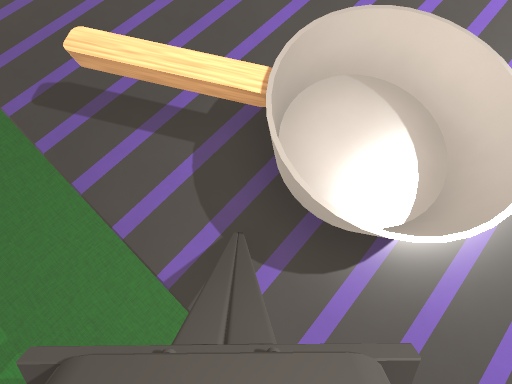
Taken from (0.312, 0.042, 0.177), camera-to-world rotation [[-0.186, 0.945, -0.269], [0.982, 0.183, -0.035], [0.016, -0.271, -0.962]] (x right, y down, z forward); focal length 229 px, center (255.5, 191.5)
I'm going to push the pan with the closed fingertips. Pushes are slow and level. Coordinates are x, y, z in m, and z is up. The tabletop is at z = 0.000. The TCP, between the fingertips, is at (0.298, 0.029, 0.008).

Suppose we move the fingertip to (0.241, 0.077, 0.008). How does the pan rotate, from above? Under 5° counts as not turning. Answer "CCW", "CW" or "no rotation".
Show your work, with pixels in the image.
The push goes from (238, 233) to (313, 172).
In the image, it goes mostly right.
The center of mass is at (360, 131). Projected to the push's height, it's at (353, 139).
The push's line passes through the center of mass.
Pushing right, through the center of mass, slides it with almost no turn.
Answer: no rotation

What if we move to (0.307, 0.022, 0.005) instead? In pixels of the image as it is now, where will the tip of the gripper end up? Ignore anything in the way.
(227, 244)
